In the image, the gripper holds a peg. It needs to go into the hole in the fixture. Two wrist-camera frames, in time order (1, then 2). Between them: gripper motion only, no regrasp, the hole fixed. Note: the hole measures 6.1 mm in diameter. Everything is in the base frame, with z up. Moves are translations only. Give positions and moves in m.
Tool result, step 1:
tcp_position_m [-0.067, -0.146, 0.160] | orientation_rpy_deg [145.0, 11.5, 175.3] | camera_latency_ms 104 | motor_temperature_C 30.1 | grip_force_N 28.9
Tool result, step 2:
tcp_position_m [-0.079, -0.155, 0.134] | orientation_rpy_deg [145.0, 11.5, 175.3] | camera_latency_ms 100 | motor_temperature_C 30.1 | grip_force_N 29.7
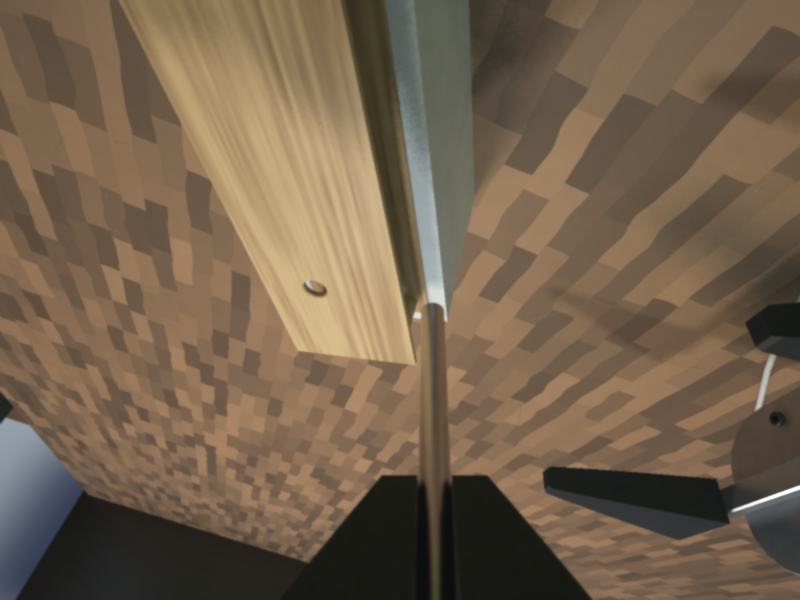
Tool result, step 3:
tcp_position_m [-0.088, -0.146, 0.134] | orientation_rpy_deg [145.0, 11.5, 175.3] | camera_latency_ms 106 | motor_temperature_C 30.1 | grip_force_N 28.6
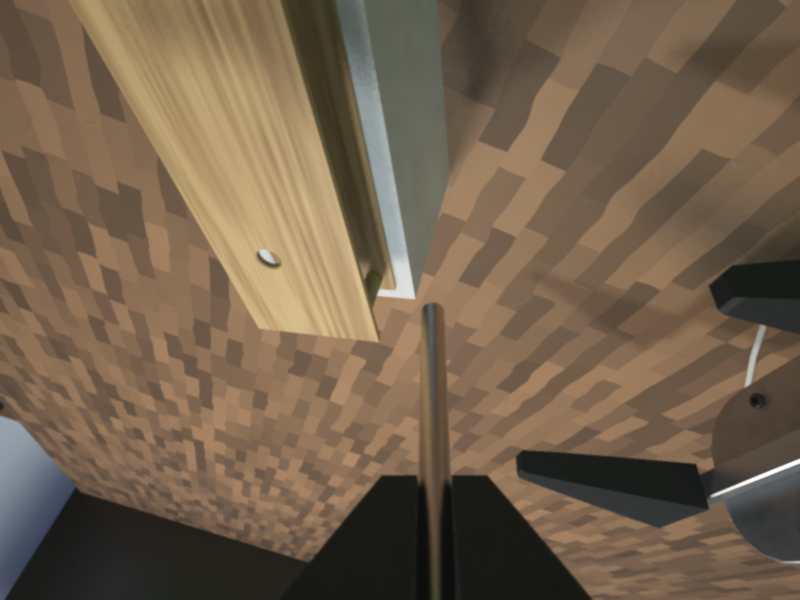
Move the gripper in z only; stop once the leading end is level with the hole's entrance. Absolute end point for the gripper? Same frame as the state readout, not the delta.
[-0.088, -0.146, 0.126]
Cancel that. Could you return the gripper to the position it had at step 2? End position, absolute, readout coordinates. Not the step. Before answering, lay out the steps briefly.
Now at [-0.088, -0.146, 0.134]
Move by [0.009, -0.009, 0.000]
x: -0.088 + 0.009 = -0.079
y: -0.146 - 0.009 = -0.155
z: 0.134 + 0.000 = 0.134
Final answer: [-0.079, -0.155, 0.134]
